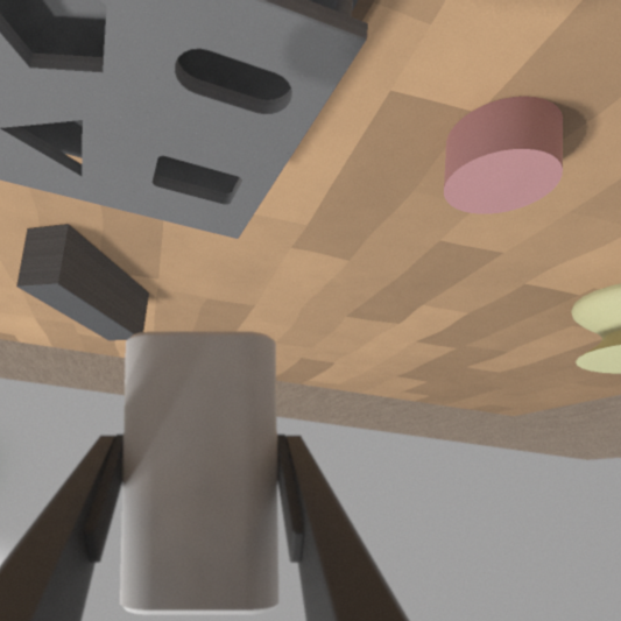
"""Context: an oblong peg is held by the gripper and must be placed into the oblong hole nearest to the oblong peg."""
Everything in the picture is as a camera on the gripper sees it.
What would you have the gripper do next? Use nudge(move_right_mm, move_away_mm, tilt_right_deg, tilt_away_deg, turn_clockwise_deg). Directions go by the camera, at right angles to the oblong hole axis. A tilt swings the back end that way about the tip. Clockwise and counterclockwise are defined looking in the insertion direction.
nudge(0.4, 17.6, -7, -2, 15)
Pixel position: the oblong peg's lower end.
(201, 339)
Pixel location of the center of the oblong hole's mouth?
(234, 83)
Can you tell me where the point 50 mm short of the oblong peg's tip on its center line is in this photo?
(200, 540)
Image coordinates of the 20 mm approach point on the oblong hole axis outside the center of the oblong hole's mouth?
(227, 140)
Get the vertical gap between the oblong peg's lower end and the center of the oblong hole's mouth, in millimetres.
90 mm
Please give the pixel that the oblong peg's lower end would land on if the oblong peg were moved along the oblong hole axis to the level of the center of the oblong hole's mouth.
(238, 33)
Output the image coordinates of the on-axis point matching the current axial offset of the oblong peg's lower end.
(200, 358)
